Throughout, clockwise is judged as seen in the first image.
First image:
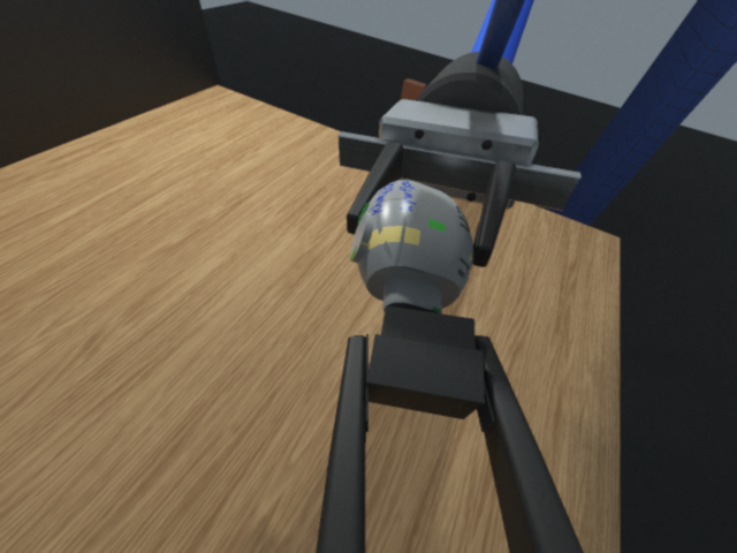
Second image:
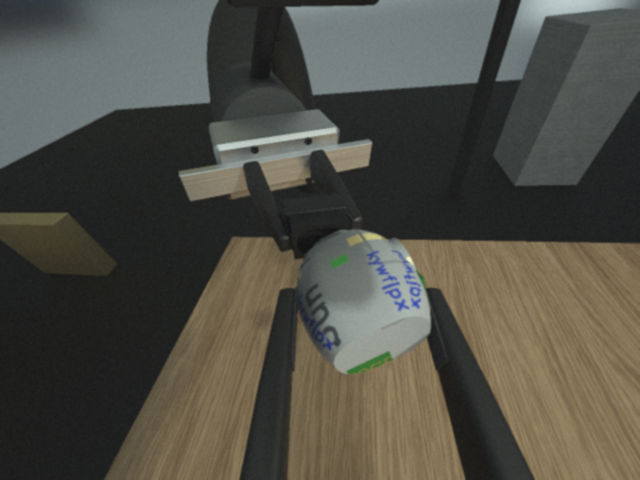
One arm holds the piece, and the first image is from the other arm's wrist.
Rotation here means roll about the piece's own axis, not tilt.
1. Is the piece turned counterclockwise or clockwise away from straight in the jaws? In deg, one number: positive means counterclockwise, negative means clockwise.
-21.8

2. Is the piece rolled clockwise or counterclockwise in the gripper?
clockwise

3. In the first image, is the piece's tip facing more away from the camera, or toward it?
toward
